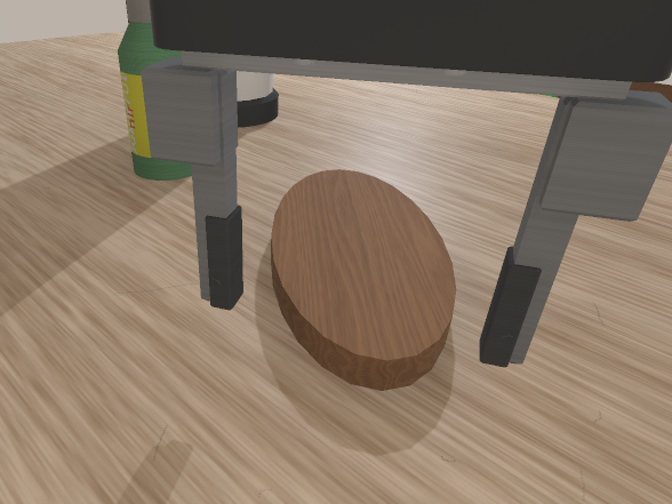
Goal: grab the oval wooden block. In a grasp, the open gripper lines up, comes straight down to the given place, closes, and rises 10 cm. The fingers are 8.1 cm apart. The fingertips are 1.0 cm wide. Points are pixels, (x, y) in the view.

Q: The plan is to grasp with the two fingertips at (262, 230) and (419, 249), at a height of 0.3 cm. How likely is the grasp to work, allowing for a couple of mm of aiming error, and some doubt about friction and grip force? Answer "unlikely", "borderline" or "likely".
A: unlikely
